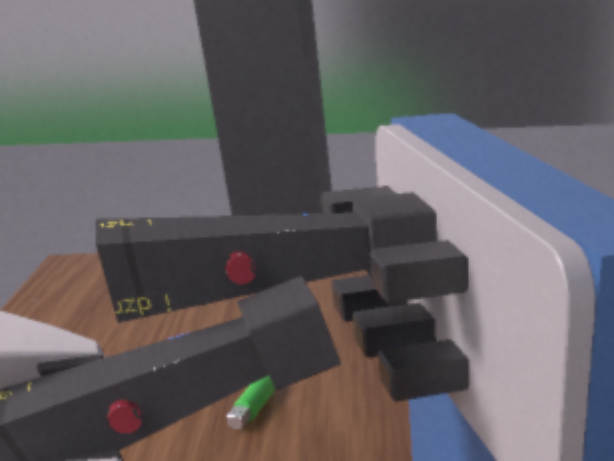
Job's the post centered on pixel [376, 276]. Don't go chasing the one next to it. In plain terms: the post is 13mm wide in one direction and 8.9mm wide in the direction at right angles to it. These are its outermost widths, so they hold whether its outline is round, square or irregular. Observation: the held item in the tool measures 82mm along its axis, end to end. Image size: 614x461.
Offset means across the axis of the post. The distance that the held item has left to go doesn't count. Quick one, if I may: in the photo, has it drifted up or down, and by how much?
Down, 8 mm
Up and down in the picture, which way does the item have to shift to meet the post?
Up
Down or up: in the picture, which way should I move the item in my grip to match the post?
up
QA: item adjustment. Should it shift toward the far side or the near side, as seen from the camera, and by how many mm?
Near side, 8 mm
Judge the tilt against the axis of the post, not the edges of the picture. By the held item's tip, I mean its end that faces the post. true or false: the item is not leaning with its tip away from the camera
true
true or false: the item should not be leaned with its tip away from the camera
false
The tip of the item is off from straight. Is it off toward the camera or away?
toward
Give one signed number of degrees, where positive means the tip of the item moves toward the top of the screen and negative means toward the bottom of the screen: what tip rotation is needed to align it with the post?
-13
